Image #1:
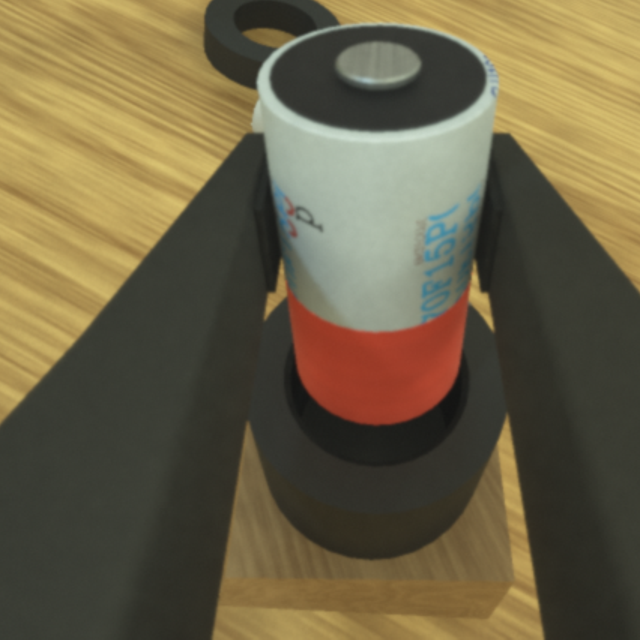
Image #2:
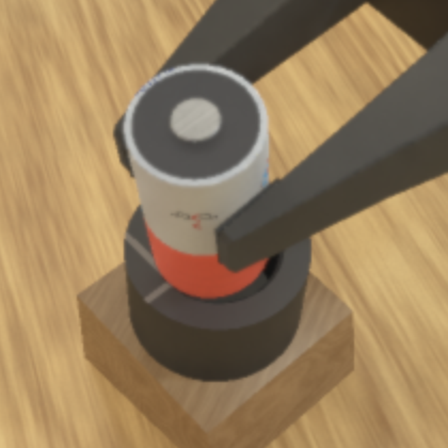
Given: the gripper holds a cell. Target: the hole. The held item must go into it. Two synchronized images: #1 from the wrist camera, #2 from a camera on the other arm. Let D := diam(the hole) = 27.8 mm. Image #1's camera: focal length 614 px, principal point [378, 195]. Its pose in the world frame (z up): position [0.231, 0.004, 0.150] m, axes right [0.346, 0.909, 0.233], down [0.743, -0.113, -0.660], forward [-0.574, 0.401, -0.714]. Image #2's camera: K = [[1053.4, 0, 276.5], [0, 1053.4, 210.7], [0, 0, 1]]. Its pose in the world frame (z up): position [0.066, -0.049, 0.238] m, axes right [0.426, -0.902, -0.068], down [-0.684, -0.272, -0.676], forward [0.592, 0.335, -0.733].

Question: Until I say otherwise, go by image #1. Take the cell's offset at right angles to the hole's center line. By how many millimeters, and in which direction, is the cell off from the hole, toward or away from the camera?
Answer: 2.1 mm away from the camera
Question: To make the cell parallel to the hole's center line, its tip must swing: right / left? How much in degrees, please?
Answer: 2° left
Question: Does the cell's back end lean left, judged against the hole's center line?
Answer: Yes
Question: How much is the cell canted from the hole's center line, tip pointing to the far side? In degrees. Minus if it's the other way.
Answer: -7
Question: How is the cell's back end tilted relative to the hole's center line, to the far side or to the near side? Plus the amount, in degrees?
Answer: 7° to the far side
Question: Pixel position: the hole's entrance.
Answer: [376, 371]
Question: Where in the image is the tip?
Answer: [378, 351]
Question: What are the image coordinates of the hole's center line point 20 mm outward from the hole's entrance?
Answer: [381, 302]
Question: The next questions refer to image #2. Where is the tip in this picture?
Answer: [211, 244]
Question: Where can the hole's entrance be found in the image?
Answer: [218, 245]
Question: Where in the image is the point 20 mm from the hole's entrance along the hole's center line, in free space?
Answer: [220, 194]
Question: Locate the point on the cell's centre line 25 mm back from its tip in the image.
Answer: [204, 189]
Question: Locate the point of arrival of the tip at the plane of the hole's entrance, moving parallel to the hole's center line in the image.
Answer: [211, 250]
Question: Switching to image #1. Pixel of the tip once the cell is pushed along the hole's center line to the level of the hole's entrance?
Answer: [377, 359]
